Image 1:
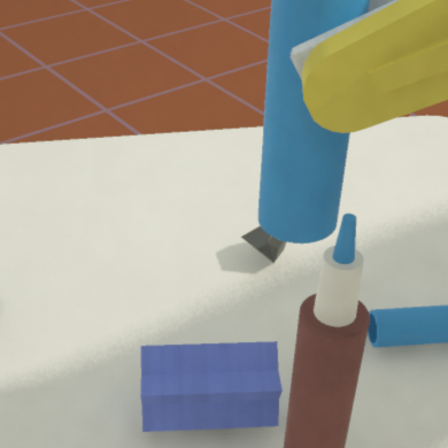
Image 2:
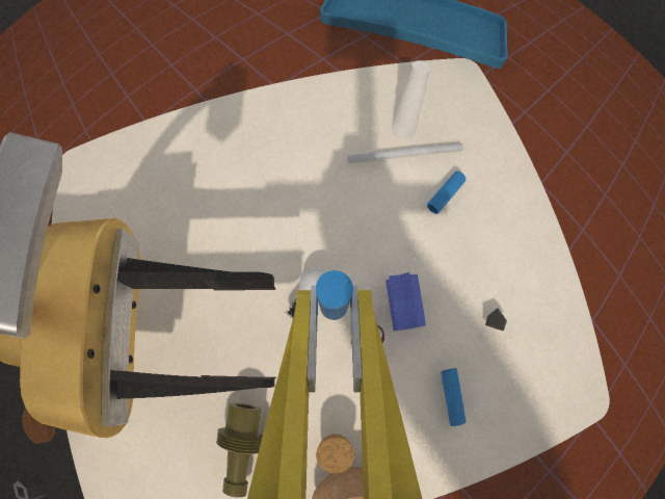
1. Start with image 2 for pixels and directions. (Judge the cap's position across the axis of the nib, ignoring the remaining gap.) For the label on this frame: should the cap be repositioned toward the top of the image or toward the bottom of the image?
Bottom

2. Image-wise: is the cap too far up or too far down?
Too far up

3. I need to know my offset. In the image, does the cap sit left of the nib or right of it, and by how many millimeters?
Left of it, 19.9 mm

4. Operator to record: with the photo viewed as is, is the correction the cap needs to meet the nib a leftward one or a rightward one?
Rightward

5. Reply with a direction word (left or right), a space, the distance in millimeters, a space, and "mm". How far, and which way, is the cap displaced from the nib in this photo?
left 19.9 mm
